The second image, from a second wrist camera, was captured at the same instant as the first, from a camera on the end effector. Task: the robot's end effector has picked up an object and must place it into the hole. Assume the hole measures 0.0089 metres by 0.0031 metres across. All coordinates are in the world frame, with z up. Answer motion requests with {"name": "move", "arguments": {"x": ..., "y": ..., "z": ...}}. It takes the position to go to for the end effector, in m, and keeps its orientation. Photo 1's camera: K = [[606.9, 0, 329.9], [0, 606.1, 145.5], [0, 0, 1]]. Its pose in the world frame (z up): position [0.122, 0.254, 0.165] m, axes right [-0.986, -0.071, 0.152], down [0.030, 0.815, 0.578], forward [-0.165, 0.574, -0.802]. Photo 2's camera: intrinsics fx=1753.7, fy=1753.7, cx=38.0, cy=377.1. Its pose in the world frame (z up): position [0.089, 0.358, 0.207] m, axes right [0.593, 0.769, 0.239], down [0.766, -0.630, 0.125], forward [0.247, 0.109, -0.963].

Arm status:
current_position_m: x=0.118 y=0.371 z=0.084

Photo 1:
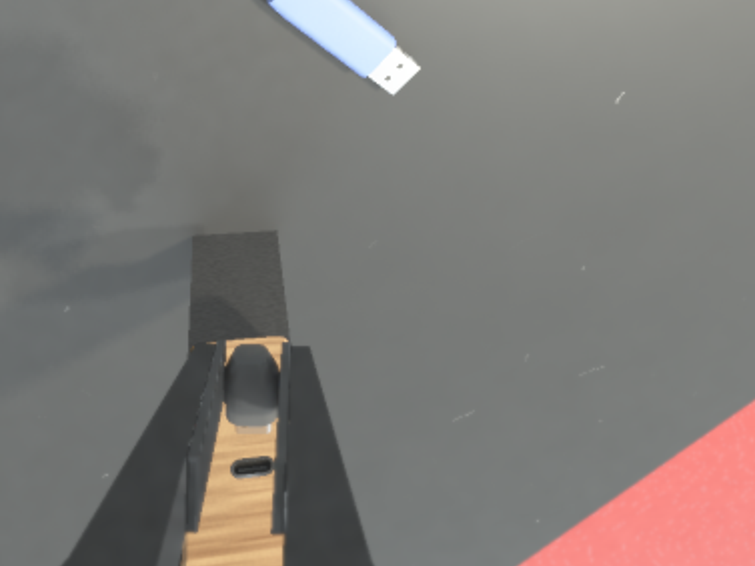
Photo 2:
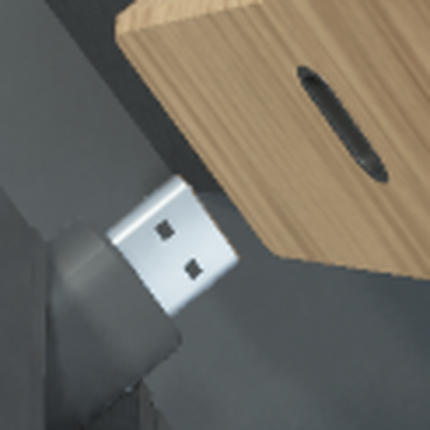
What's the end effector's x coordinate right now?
0.118 m
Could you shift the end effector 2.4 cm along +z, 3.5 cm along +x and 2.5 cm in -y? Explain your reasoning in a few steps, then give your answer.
Now at x=0.118 y=0.371 z=0.084
Move by x=0.035 y=-0.025 z=0.024
x: 0.118 + 0.035 = 0.153
y: 0.371 - 0.025 = 0.346
z: 0.084 + 0.024 = 0.108
Answer: {"name": "move", "arguments": {"x": 0.153, "y": 0.346, "z": 0.108}}
